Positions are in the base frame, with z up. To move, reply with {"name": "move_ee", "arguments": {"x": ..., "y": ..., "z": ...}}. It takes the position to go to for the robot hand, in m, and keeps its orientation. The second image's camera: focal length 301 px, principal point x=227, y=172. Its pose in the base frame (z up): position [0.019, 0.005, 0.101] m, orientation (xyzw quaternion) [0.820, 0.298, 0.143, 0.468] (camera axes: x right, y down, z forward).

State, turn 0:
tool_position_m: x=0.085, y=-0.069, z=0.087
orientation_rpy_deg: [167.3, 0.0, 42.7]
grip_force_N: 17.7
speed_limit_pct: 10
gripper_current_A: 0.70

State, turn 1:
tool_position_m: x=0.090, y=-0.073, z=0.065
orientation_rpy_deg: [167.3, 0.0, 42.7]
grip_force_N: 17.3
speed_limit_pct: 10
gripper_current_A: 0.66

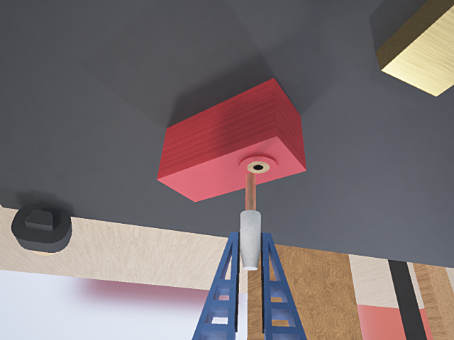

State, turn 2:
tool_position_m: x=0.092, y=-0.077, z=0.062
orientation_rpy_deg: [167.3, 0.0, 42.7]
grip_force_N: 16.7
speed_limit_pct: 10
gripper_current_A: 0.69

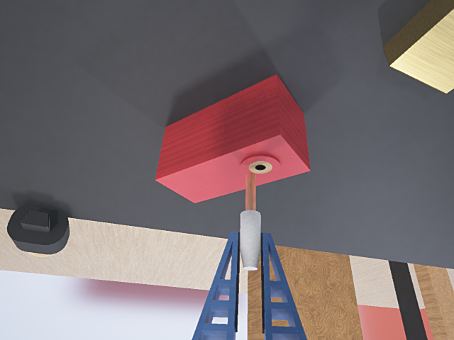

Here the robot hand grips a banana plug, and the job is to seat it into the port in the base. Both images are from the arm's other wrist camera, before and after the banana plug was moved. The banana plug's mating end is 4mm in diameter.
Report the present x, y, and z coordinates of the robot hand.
x=0.092, y=-0.077, z=0.062

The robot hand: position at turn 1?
x=0.090, y=-0.073, z=0.065

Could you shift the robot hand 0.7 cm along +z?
{"name": "move_ee", "arguments": {"x": 0.092, "y": -0.077, "z": 0.069}}

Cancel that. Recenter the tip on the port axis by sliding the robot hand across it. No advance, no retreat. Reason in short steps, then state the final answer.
Now at x=0.092, y=-0.077, z=0.062
Move by x=0.002, y=0.003, z=0.000
x: 0.092 + 0.002 = 0.094
y: -0.077 + 0.003 = -0.074
z: 0.062 + 0.000 = 0.062
=> {"name": "move_ee", "arguments": {"x": 0.094, "y": -0.074, "z": 0.062}}

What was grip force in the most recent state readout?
16.7 N
